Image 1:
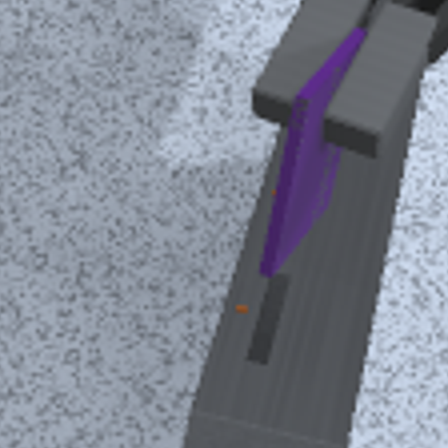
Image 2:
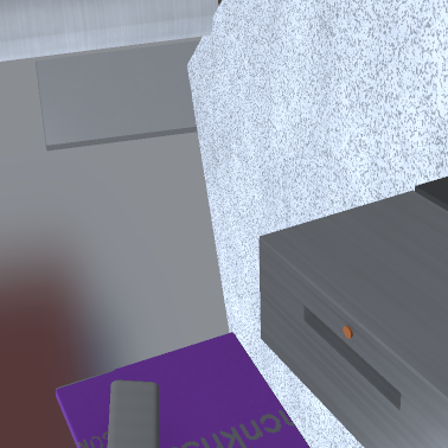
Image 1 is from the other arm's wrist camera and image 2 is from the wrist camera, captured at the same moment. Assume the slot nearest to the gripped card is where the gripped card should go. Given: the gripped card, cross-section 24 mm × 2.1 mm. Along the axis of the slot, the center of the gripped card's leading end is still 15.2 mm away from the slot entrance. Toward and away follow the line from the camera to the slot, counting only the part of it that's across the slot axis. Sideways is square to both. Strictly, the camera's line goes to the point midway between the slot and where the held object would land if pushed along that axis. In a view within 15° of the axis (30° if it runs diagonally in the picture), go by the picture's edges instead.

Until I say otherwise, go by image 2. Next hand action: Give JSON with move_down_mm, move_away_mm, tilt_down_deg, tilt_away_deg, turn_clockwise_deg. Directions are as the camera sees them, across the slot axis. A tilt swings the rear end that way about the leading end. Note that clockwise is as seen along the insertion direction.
{"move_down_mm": -1.4, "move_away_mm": -0.4, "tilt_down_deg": 1, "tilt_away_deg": 0, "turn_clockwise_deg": -13}
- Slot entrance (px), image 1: (269, 316)
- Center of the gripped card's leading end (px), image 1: (294, 239)
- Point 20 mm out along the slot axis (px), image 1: (291, 214)
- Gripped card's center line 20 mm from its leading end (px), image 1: (318, 131)
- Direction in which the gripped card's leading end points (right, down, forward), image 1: [-0.10, 0.79, 0.61]
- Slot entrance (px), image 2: (348, 353)
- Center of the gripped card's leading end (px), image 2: (269, 391)
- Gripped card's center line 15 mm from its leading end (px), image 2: (184, 420)
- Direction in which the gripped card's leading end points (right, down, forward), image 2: [0.94, -0.22, 0.27]
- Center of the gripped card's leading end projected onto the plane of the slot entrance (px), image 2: (350, 362)
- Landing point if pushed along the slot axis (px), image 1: (277, 316)
